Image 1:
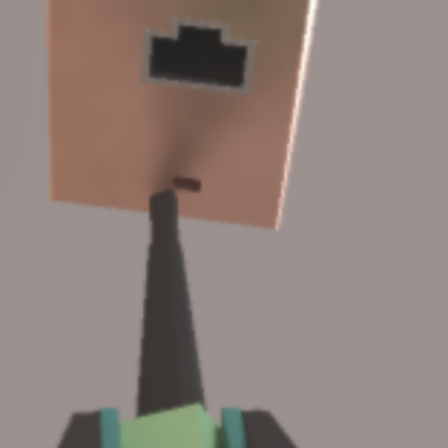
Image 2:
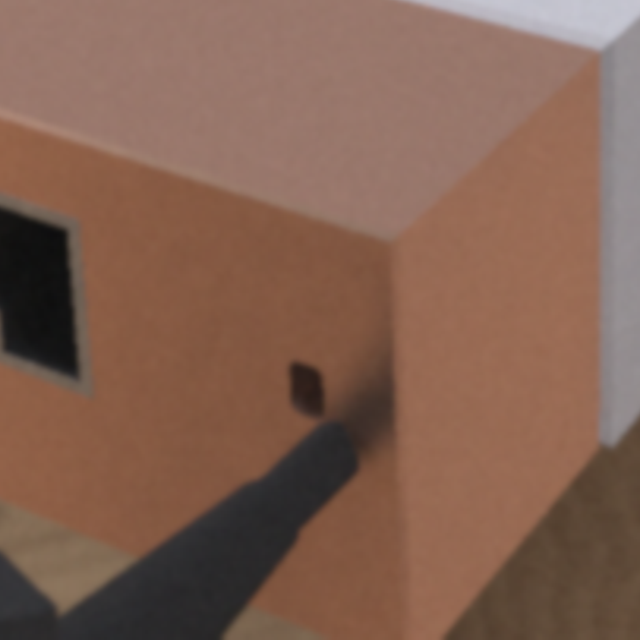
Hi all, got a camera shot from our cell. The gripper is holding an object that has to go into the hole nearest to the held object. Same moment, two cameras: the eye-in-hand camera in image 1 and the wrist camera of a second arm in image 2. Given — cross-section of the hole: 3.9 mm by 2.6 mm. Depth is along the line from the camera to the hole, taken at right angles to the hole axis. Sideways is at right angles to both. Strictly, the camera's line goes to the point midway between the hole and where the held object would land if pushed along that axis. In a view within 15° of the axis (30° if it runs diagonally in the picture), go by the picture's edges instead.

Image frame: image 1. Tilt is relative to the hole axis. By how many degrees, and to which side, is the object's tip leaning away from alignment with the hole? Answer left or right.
9 degrees, left
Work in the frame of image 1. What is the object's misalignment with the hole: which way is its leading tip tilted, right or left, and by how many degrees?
Left, 9 degrees
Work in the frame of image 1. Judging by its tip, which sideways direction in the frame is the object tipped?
Left
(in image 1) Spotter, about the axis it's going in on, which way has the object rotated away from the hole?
Counterclockwise
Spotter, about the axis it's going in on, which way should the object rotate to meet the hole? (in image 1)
Clockwise
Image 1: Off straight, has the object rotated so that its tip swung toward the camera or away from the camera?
Toward the camera
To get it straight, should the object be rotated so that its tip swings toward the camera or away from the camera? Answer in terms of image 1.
Away from the camera
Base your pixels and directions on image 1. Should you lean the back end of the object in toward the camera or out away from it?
toward
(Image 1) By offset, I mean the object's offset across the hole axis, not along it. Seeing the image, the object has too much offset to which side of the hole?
The left
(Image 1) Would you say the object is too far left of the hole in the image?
Yes
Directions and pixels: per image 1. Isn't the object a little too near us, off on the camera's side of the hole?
No
